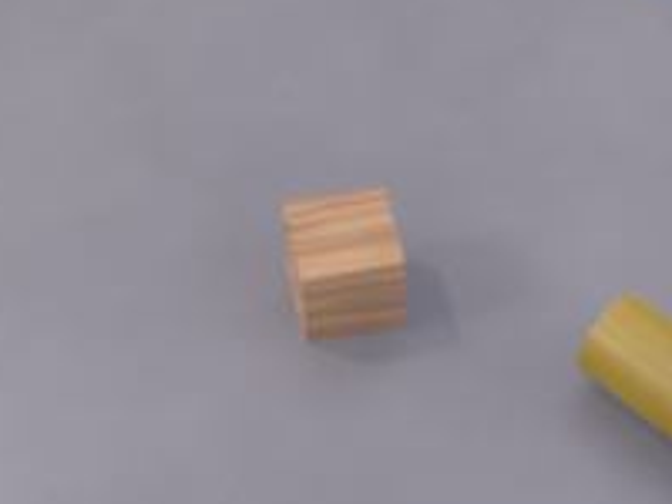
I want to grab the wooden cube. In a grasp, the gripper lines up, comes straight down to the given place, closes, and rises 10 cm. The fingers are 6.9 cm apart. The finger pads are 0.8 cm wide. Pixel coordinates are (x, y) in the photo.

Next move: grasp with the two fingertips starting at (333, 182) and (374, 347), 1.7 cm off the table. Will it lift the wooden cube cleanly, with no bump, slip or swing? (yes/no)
yes
